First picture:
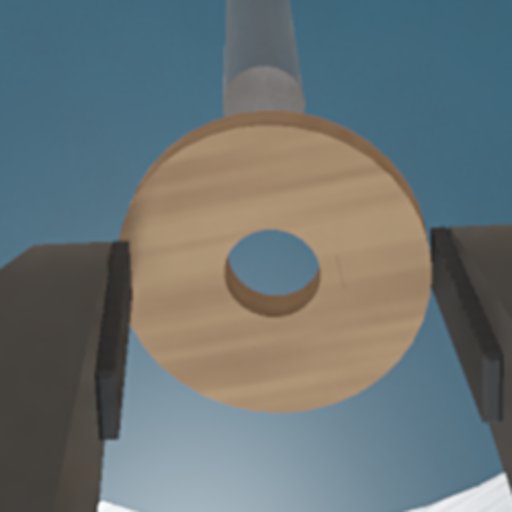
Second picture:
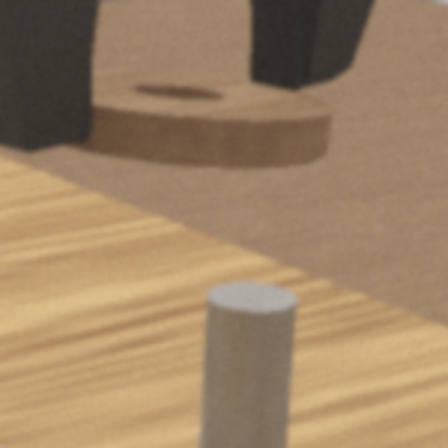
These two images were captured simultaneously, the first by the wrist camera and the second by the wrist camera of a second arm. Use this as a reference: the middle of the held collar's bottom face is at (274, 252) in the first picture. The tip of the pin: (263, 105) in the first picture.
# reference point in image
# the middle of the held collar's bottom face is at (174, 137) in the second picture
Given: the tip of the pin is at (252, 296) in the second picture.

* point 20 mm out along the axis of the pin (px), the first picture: (268, 187)
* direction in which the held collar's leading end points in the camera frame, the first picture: [0.08, -0.27, 0.96]
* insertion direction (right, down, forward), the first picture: [0.00, -0.26, 0.97]
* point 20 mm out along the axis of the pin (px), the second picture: (266, 68)
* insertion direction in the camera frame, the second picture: [-0.04, 0.96, 0.29]
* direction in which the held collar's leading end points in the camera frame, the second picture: [-0.09, 0.97, 0.23]
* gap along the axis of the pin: 12.4 mm
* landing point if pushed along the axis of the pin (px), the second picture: (168, 271)
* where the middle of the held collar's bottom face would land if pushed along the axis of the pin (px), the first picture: (271, 196)
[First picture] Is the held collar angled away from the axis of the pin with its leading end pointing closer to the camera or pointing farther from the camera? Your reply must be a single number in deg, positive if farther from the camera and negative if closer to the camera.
0
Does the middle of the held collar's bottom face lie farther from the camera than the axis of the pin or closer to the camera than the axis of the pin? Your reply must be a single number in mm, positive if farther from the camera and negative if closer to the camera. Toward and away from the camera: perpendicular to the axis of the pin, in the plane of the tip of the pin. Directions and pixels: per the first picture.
9.4
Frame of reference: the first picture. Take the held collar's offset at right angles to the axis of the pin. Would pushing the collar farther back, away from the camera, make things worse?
Yes
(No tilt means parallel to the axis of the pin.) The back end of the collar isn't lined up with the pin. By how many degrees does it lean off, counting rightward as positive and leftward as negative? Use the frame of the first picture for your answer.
-5°
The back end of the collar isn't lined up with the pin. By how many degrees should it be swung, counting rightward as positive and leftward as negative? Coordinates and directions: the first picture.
+5°
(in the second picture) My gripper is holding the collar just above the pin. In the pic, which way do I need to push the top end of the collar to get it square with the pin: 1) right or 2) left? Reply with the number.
2
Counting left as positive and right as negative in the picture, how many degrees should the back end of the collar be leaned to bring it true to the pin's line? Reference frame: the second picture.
3°
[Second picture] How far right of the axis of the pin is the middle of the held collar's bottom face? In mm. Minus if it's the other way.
-7.5
